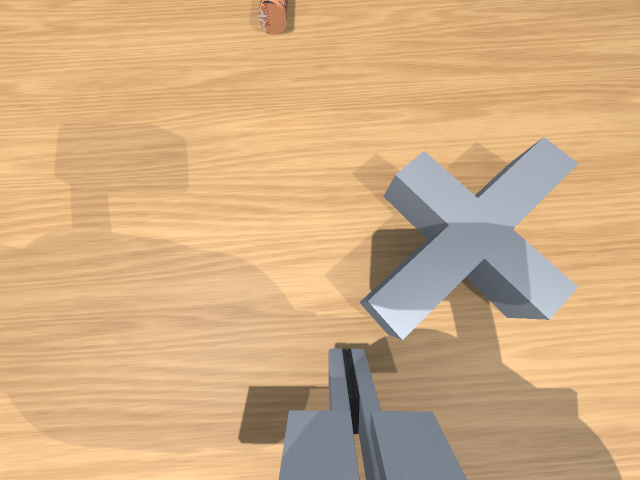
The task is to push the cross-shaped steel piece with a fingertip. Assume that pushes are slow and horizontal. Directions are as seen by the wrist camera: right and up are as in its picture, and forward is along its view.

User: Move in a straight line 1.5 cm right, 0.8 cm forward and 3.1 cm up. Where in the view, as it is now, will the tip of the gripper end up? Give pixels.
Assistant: (379, 281)

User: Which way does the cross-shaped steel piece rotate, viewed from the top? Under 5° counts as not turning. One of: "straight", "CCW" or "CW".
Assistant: CW
